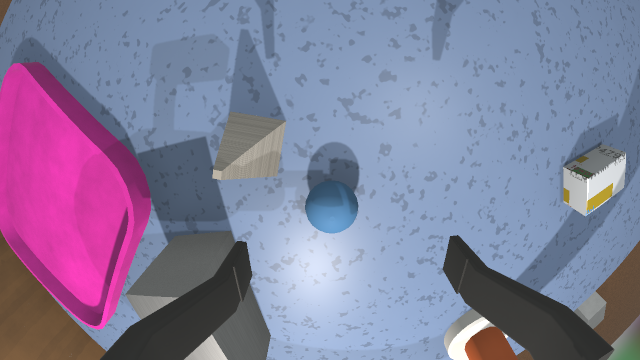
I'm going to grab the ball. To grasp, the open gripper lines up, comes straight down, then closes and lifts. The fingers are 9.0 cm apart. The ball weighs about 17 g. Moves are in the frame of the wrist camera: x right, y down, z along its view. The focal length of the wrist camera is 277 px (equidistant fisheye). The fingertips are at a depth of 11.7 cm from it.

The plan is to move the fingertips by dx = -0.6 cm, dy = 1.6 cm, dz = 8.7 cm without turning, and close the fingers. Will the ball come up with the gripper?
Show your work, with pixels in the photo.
Open fingertips: (271, 247) and (389, 245)
Their height above the table: 2.1 cm
Way in: clear.
Between the pads: nothing. They close 0.5 cm to the side of it.
Answer: No
